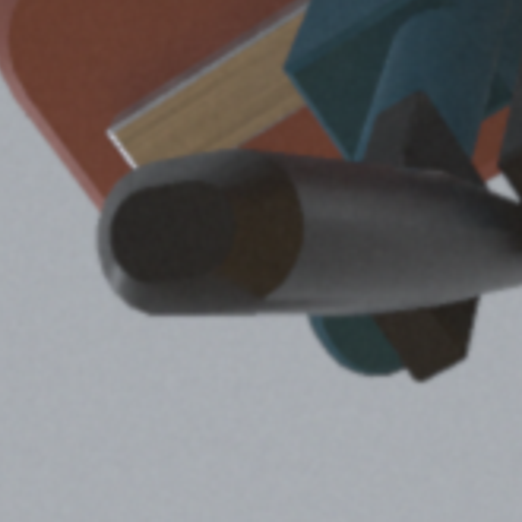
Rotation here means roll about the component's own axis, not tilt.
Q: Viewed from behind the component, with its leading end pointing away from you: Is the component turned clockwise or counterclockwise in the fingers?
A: counterclockwise
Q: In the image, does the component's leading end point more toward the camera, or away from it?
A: toward
